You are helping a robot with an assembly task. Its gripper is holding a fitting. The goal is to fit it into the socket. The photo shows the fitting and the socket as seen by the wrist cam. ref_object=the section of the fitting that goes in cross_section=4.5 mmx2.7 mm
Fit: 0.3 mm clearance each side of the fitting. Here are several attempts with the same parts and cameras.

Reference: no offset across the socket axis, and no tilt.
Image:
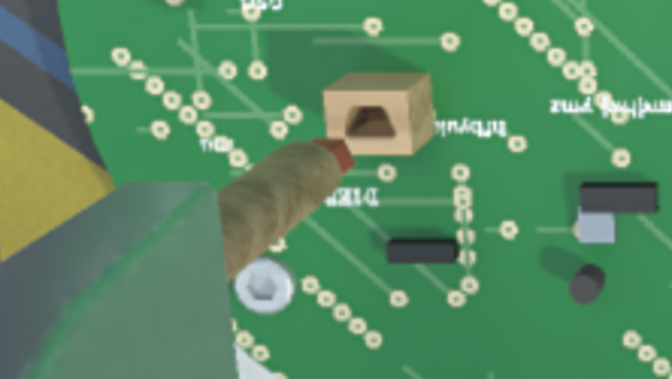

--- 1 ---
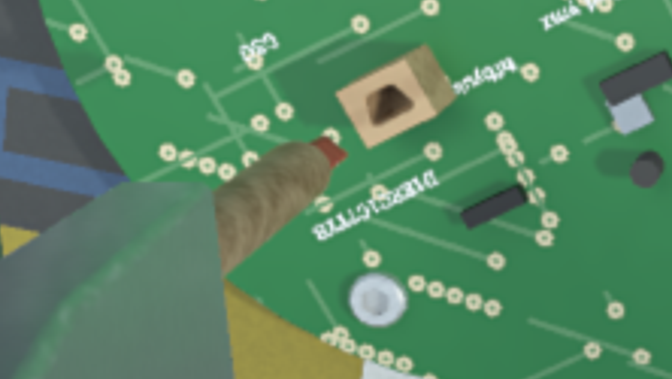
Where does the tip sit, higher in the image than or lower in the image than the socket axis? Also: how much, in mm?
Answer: Higher, 0.1 mm
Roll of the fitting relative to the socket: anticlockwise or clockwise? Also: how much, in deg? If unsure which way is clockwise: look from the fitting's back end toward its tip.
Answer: 0 degrees
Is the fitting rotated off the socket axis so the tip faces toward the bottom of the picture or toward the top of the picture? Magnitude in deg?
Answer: 0 degrees
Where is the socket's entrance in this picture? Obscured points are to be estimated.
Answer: [386, 104]

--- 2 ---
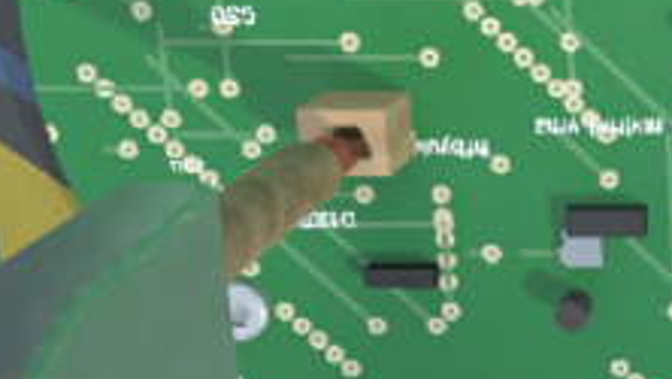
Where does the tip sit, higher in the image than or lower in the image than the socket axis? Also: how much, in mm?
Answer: 0.0 mm
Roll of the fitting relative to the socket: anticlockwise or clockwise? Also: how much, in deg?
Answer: 0 degrees
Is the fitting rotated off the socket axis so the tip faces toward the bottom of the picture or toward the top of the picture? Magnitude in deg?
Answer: 0 degrees
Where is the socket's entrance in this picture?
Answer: [343, 143]

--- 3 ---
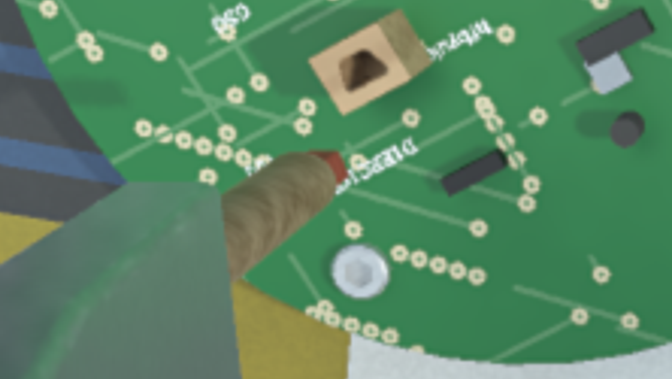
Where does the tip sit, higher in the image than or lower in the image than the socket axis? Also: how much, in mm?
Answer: Lower, 4.8 mm
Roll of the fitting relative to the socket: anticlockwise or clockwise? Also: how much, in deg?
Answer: Clockwise, 27 degrees
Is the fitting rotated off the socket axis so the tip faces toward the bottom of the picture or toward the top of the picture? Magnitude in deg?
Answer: Down, 1 degree
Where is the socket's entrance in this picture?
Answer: [359, 69]

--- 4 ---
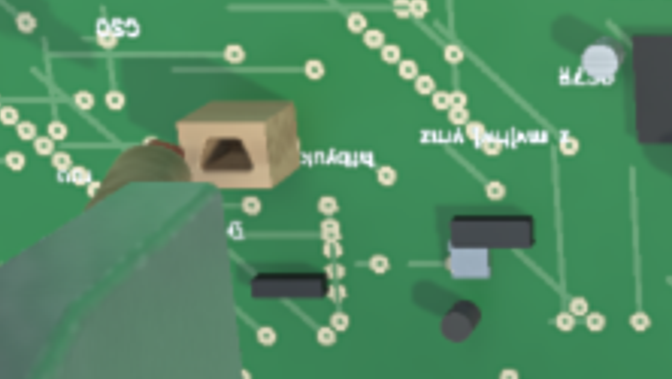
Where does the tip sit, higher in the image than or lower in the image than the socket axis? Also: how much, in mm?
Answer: Higher, 1.2 mm
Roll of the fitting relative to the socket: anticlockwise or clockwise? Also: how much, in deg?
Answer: Clockwise, 22 degrees
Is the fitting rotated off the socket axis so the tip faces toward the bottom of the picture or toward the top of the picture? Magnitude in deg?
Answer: 0 degrees
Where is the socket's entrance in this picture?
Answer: [224, 155]

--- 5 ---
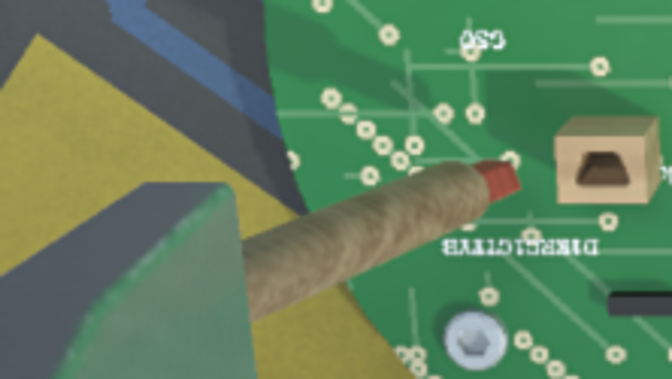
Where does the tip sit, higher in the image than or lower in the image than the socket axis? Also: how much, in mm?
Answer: 0.0 mm
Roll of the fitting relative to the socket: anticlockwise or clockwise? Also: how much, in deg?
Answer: 0 degrees
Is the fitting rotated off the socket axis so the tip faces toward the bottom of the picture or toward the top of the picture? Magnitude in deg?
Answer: Down, 1 degree
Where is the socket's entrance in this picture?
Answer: [601, 169]

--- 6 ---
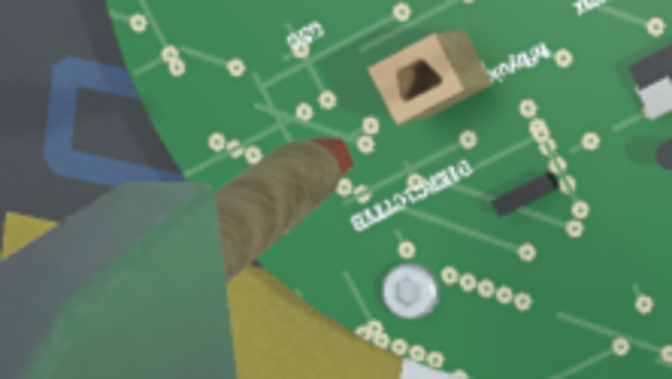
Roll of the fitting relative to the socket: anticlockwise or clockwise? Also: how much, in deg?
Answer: Clockwise, 29 degrees
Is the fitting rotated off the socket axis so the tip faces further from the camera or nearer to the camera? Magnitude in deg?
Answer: Further, 5 degrees
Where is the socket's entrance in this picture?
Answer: [415, 79]

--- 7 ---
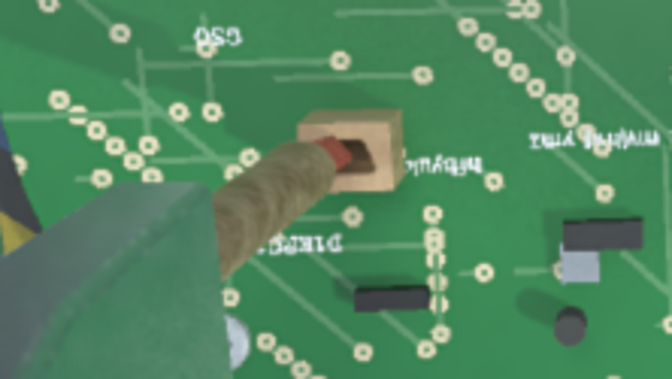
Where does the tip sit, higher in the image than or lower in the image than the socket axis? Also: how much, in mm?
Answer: Higher, 0.7 mm
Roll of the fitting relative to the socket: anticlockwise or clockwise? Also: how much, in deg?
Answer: Anticlockwise, 17 degrees
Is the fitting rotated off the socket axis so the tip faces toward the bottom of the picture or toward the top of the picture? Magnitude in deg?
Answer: Up, 4 degrees
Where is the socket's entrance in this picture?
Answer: [346, 157]
